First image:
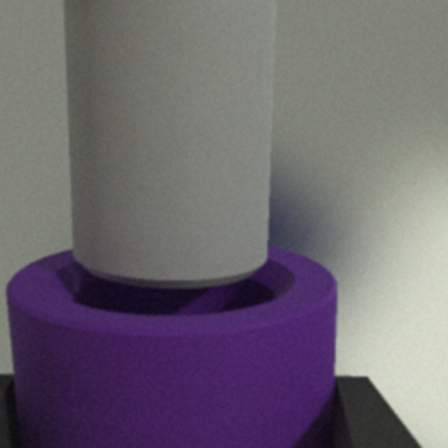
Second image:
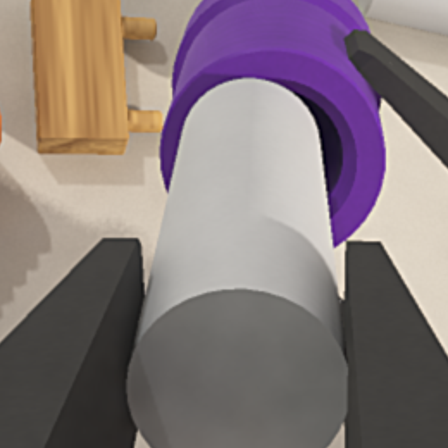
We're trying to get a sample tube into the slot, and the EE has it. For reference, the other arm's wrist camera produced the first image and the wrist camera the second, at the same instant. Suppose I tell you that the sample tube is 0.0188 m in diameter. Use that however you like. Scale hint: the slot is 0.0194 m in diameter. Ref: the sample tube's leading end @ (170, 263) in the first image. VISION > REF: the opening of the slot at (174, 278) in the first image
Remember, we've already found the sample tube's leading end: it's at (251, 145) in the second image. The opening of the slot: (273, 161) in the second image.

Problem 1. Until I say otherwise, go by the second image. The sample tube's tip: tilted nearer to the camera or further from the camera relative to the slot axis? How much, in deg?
further, 1°

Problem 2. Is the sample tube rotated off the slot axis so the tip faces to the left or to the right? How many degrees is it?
left, 1°

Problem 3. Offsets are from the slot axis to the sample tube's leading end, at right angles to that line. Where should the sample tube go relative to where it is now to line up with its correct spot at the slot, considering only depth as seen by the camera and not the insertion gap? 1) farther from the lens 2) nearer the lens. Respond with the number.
1
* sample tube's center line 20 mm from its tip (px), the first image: (170, 46)
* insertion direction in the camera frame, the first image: [-0.02, 0.90, 0.44]
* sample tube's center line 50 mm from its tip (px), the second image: (244, 287)
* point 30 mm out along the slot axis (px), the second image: (268, 243)
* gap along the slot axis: 0 mm
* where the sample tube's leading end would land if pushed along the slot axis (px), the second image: (251, 144)
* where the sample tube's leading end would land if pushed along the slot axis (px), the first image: (171, 267)

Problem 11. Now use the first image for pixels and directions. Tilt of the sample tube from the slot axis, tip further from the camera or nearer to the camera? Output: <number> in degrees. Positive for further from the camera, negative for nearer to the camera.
0
